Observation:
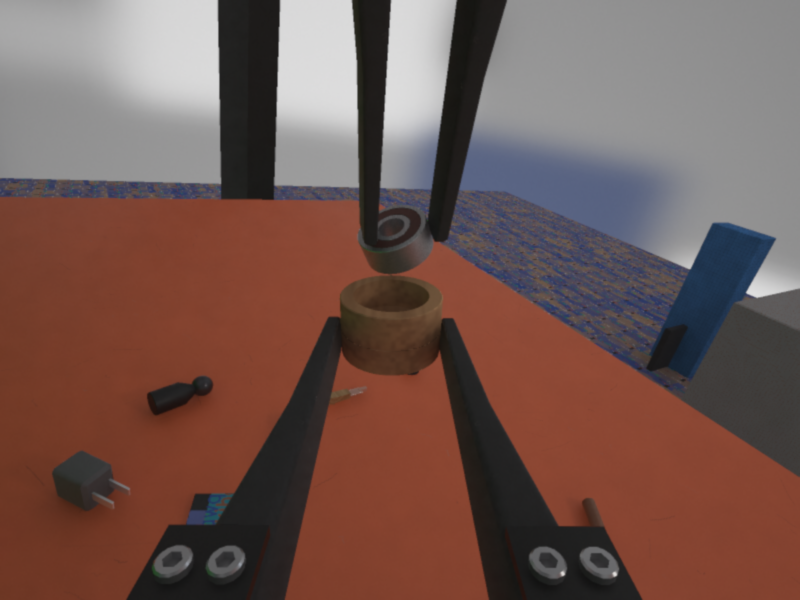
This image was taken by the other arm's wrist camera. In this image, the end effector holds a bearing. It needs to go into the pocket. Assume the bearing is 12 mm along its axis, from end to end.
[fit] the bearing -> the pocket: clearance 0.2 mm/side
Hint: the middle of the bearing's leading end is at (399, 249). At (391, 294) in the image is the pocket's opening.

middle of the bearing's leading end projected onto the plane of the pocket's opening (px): (399, 273)

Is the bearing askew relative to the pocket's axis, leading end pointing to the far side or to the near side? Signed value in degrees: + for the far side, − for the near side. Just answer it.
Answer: 21.5

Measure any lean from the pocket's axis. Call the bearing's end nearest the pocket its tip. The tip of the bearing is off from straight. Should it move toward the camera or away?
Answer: toward
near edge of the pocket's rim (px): (390, 311)
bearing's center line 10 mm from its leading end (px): (392, 231)
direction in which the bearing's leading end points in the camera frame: [0.28, 0.65, 0.70]
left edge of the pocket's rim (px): (353, 293)
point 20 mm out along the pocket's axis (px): (392, 245)

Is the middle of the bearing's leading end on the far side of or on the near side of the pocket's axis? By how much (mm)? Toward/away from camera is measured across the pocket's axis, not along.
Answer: far side, 21.5 mm

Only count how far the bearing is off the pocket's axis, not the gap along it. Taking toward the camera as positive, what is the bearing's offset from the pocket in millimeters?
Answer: -21.5 mm
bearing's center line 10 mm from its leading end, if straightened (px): (400, 226)
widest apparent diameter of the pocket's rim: 76 px
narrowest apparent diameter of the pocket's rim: 32 px
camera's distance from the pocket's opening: 17.5 cm

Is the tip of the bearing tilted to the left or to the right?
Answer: The tip is tilted to the right.

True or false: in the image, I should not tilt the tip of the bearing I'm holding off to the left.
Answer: False
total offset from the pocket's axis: 21.7 mm
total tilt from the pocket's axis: 27.3 degrees
